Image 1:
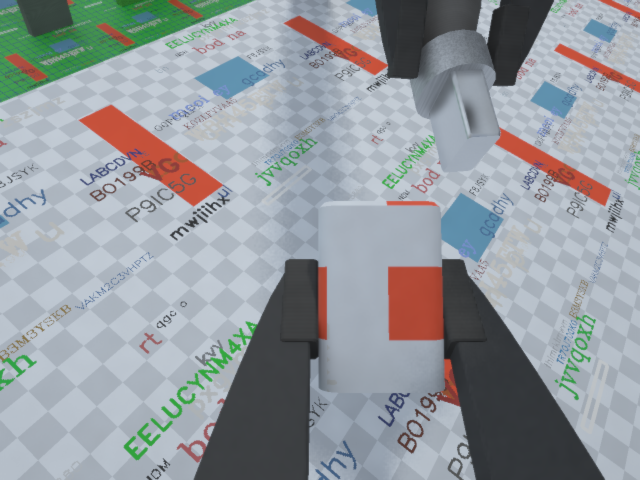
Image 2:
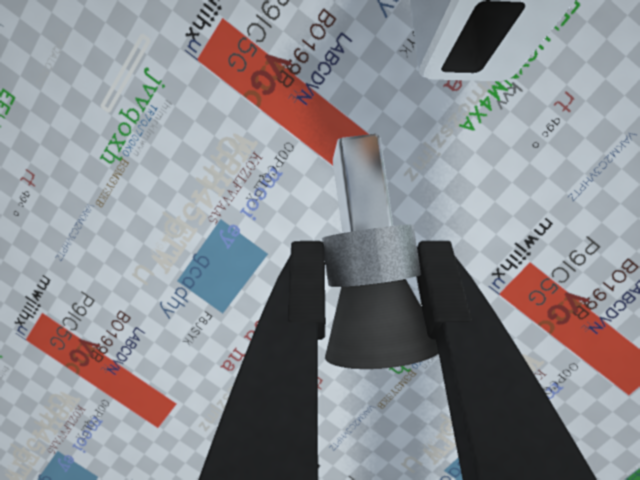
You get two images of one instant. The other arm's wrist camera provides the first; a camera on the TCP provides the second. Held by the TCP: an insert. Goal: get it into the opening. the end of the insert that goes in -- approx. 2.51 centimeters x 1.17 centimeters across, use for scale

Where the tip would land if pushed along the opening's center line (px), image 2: (349, 82)
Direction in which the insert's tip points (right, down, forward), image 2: [-0.13, -0.99, 0.04]
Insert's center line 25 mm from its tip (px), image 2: (365, 231)
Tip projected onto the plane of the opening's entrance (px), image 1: (471, 220)
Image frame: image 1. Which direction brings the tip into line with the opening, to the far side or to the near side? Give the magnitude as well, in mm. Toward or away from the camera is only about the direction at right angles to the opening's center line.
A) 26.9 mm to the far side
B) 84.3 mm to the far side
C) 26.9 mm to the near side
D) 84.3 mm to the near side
C
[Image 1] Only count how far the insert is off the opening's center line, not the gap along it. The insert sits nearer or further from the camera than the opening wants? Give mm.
Further, 26.9 mm.
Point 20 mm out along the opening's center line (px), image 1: (382, 145)
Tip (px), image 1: (469, 155)
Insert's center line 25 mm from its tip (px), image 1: (454, 94)
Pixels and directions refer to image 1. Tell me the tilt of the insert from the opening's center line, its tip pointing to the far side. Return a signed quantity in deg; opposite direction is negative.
-11.3
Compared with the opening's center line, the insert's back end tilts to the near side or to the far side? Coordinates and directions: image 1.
Far side
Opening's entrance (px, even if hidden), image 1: (383, 211)
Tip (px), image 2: (354, 147)
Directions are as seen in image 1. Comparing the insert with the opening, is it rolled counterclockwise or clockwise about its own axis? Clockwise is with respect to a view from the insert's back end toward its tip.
Counterclockwise
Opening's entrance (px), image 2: (479, 40)
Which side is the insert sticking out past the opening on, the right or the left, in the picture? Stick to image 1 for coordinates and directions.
right
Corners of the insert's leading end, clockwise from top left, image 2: (338, 138), (379, 133), (367, 155), (332, 159)
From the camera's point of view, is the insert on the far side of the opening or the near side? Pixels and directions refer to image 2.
The far side
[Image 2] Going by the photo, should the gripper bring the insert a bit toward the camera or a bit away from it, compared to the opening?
A bit toward the camera, 5.7 mm.
